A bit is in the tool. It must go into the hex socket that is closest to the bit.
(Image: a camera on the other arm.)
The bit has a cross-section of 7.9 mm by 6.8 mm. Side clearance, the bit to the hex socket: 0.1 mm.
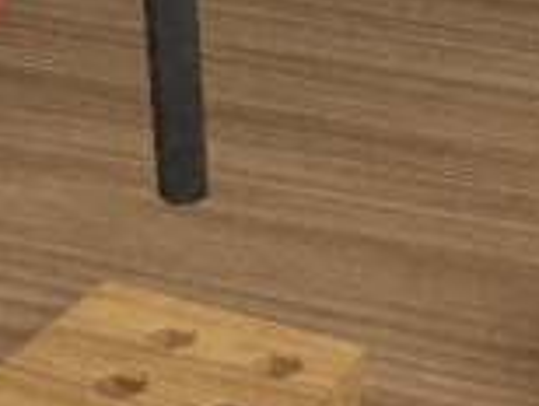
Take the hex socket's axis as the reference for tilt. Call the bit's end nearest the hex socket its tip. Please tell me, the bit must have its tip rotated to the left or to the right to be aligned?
To the left.
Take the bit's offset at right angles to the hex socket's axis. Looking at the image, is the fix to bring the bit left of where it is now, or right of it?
The fix is to bring it left.
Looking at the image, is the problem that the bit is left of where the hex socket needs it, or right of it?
It's right of it.
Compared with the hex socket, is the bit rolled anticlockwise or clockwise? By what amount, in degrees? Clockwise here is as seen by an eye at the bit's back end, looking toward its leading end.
Unclear from this view: probably between 14 degrees anticlockwise and 46 degrees anticlockwise. I'd look again from closer, or from another side.
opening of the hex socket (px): x=169, y=335
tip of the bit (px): x=183, y=198
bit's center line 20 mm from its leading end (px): x=175, y=72
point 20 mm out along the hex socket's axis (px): x=173, y=221
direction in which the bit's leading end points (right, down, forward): [0.03, 0.88, 0.47]
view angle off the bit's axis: 69 degrees
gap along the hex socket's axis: 22.4 mm
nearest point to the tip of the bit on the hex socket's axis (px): x=173, y=207
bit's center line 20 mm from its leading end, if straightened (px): x=188, y=74
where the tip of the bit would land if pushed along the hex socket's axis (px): x=178, y=325
